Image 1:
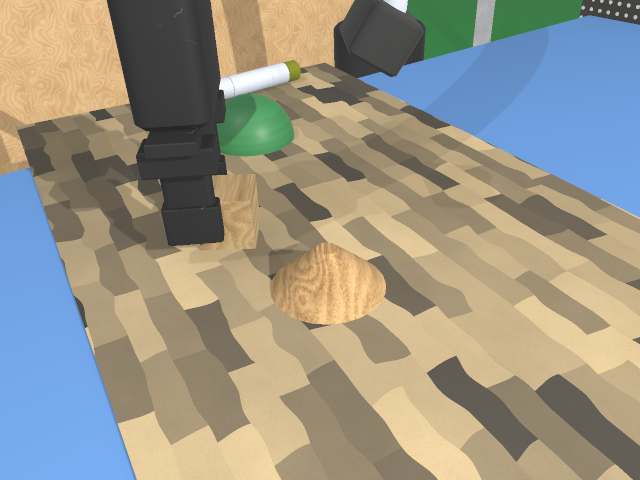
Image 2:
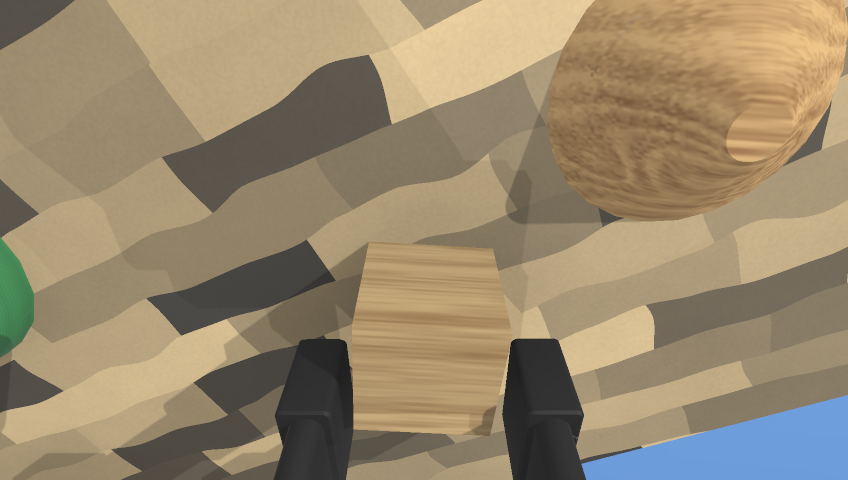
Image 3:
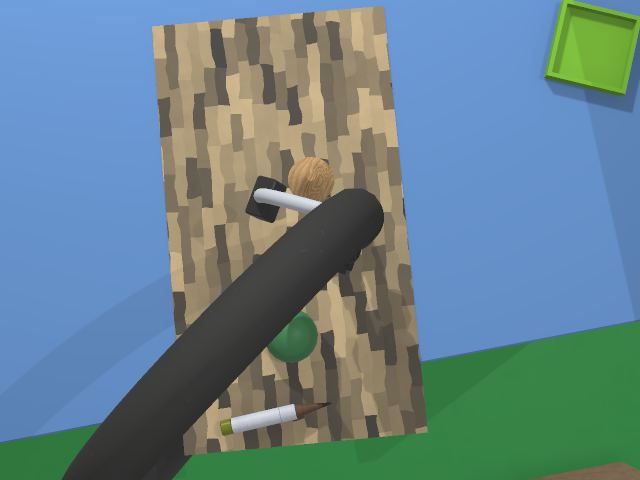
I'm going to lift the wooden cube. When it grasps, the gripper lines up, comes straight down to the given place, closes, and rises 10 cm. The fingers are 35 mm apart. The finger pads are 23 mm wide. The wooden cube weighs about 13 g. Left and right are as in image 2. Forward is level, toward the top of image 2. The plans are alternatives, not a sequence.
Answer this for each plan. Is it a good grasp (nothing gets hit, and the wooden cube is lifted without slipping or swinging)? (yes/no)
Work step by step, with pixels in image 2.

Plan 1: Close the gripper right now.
Open fingertips: [352, 379] and [505, 379]
Their height above the table: 14 mm
Way in: clear.
The fingers overlap it by 14 mm from their tips.
Width at the pads: 27 mm
Once gripped, the pads press on it head-on.
Weight: about 13 g
Center of mass: [426, 334], 10 mm horizontally from the middle of where it's gripped
The pads can hold that.
Answer: yes

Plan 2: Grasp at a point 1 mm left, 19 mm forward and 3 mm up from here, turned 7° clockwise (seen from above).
Open fingertips: [337, 318] and [511, 334]
Their height above the table: 17 mm
Way in: clear.
The fingers overlap it by 11 mm from their tips.
Width at the pads: 27 mm
Once gripped, the pads press on it head-on.
Weight: about 13 g
Center of mass: [426, 334], 6 mm horizontally from the middle of where it's gripped
The pads can hold that.
Answer: yes

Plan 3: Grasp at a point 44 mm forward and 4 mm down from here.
Open fingertips: [336, 199] and [525, 198]
Their height above the table: 10 mm
Way in: clear.
Between the pads: nothing. They close 4 mm to the side of it.
Answer: no
